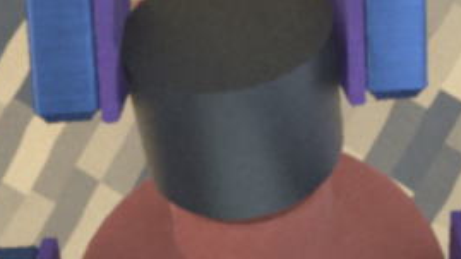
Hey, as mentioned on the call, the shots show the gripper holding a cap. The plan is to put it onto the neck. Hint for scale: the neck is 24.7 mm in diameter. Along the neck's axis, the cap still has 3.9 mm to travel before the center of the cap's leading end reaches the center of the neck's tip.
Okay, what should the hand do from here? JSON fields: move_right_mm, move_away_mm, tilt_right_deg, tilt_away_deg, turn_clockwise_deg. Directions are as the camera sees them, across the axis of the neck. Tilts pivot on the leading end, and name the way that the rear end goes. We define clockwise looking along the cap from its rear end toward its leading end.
{"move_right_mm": 0.1, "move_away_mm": 0.0, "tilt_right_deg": 3, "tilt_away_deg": -1, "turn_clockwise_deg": 0}
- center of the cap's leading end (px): (245, 142)
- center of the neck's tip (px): (248, 161)
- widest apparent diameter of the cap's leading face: 199 px
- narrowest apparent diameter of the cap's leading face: 137 px
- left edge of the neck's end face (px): (169, 171)
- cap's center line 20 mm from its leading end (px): (228, 33)
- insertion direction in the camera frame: [0.04, 0.87, 0.50]
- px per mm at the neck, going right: 6.7
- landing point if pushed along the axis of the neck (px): (247, 162)
